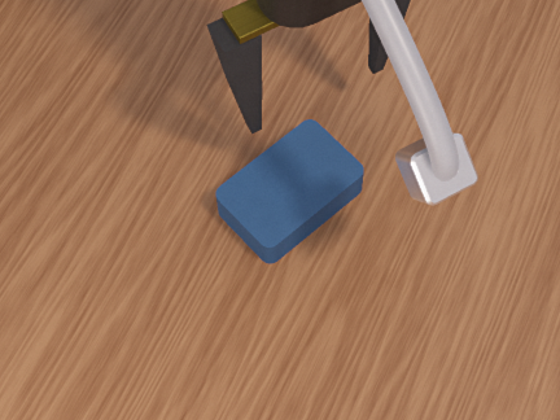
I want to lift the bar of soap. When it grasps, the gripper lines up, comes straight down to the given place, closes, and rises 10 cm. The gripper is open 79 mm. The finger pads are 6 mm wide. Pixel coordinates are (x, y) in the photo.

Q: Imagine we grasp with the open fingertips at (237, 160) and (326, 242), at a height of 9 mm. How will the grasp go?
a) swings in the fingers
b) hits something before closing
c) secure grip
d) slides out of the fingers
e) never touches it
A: c
